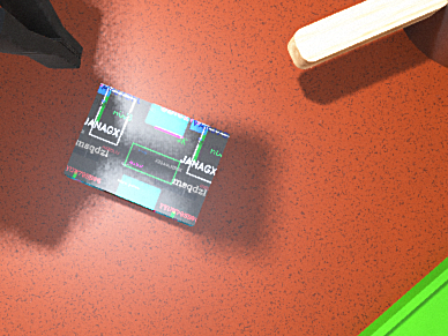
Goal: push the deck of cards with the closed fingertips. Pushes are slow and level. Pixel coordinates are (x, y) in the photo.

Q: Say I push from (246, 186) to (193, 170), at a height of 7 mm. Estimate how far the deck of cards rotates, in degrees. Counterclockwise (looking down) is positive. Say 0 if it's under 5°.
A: 0
